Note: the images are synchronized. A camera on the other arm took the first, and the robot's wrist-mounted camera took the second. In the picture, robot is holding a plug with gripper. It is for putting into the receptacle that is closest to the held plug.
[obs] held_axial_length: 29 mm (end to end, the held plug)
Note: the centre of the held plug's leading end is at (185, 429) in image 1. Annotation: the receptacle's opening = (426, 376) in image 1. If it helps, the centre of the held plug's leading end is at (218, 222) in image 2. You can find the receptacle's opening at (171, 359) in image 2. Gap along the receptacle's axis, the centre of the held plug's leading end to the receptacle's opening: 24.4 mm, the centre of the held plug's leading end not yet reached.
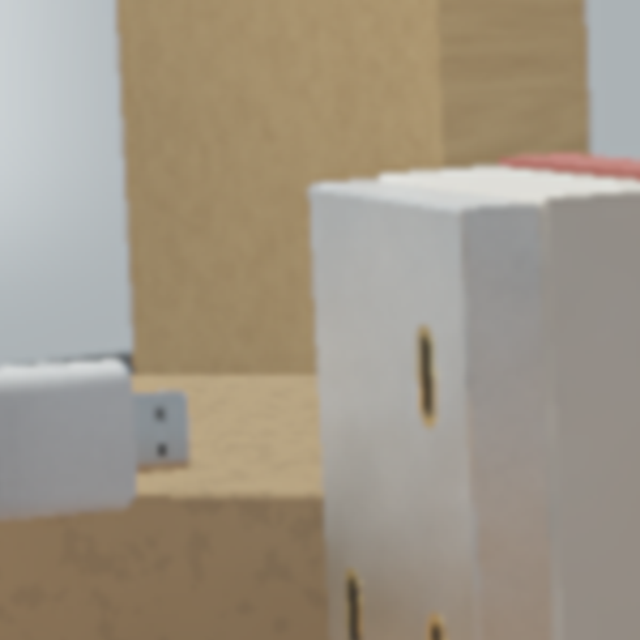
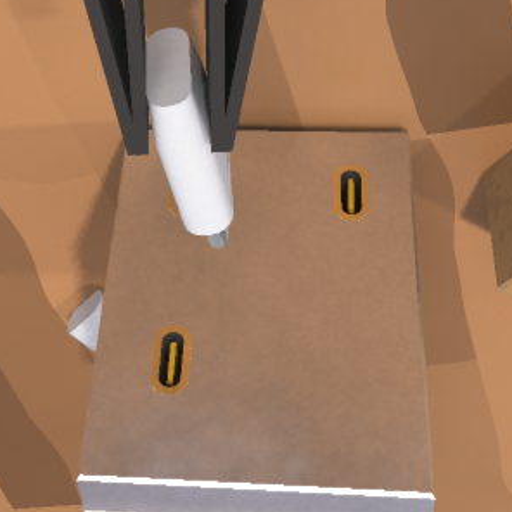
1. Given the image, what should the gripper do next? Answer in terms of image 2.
Swing the plug's rear end 9° right, pivoting on its leading end. Twist it 6° clockwise, as seen from its rear end. Shift the plug 7.9 mm left and 3.2 mm towards the camera. Then guide it straight in.
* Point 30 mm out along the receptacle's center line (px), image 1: (151, 402)
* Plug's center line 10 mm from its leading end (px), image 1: (96, 436)
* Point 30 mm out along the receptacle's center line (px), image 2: (153, 219)
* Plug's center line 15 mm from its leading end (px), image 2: (193, 146)
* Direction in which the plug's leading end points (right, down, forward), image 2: [0.24, 0.70, 0.68]
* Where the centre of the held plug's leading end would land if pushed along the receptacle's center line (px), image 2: (226, 334)
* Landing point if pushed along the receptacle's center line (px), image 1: (402, 407)
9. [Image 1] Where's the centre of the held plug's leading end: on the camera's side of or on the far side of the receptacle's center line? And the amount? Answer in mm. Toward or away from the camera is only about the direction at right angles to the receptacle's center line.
7.9 mm to the far side
